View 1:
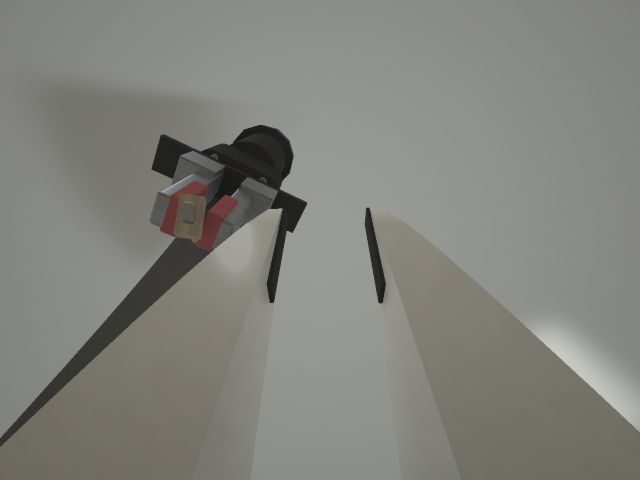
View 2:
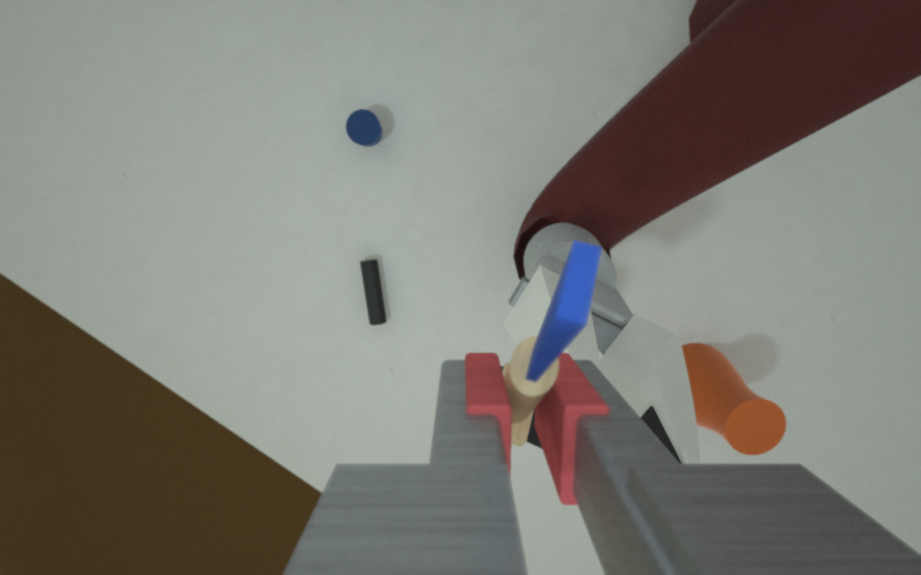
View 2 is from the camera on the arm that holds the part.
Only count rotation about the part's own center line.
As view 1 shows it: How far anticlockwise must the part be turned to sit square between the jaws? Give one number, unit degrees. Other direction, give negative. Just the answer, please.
-17.6

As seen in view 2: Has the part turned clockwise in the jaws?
yes

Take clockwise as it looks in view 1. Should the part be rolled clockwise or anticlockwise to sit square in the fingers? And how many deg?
17.6 deg clockwise

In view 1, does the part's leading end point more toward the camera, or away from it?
toward
